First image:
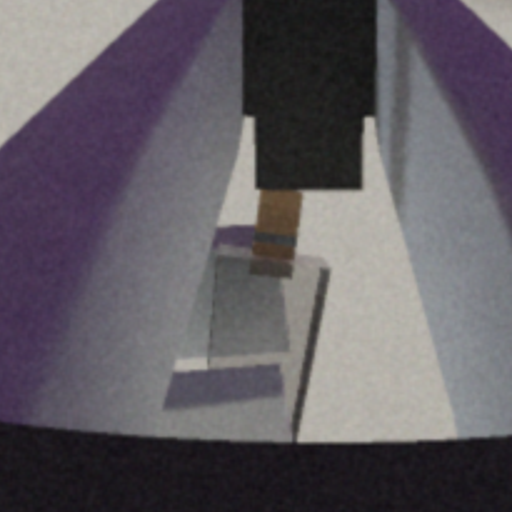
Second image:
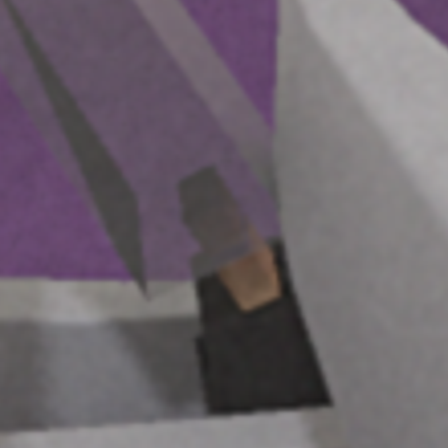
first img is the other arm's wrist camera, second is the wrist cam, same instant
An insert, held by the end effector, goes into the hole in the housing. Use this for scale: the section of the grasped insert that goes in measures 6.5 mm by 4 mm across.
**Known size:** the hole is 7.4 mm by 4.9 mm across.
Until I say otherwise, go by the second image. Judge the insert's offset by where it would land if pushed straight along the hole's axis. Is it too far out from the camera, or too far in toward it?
Too far in toward the camera, 4.1 mm.
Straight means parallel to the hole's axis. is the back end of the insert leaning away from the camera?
no
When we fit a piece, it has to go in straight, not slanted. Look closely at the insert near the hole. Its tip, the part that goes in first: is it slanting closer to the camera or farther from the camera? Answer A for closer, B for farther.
B
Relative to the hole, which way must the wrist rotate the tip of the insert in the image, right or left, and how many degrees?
Left, 17 degrees
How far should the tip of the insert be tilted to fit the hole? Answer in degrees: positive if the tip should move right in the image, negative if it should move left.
-17°
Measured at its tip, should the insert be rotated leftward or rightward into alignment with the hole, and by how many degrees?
Leftward, 17°
